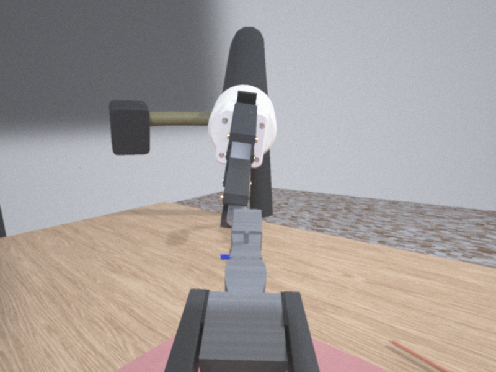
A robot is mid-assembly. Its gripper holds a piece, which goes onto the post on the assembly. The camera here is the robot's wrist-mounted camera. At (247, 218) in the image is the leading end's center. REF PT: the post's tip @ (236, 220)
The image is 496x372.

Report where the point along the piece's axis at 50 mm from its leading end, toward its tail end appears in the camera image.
(245, 281)
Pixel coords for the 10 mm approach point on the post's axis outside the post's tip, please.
(235, 229)
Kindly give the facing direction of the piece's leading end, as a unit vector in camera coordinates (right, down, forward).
[0.01, -0.47, 0.88]
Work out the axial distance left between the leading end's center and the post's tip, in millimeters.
1 mm
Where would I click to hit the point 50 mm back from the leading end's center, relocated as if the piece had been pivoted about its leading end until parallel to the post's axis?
(246, 274)
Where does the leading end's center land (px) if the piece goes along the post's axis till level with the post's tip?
(247, 217)
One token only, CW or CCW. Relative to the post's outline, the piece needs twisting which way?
CW
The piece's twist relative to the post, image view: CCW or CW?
CCW
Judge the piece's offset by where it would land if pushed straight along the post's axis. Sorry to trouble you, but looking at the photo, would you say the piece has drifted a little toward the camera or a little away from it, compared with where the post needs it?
toward
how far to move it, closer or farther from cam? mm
farther, 2 mm
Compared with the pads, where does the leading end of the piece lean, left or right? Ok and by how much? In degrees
0 deg
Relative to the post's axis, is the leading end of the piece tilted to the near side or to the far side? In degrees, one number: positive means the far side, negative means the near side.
-4
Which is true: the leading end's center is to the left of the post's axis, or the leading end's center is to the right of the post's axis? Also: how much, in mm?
right, 6 mm
